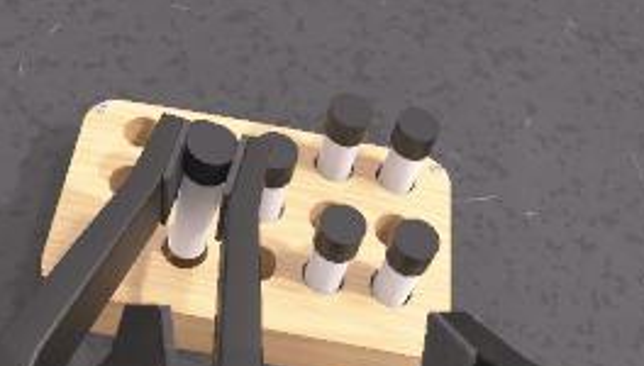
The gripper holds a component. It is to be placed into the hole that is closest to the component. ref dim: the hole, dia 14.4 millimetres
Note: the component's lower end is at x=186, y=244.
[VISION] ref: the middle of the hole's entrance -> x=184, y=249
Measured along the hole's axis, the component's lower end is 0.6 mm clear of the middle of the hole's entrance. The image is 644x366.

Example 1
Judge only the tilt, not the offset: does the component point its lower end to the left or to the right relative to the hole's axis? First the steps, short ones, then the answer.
Lower end at x=186, y=244
50 mm back along its center line: x=210, y=151
If it were straight, that would be at x=196, y=148
The difference has a component of 14.4 px to the right
At about 3.59 px/mm, that's 14.4 / 3.59 = 4.0 mm
Its tail end leans asin(4.0 / 50) = 5° that way, so its lower end points to the left
=> Left
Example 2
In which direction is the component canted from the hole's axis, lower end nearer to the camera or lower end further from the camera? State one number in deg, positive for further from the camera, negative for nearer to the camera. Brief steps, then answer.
If it were straight, the component would be seen about 33° from end-on
It's seen about 32° from end-on
Its tail end leans 33 - 32 = 1° nearer to the camera, so its lower end points further from the camera
=> 1
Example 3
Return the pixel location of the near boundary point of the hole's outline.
x=182, y=267
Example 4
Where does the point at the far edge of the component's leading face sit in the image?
x=187, y=230
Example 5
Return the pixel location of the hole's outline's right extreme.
x=206, y=251
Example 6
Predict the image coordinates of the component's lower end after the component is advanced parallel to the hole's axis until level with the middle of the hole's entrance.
x=186, y=245
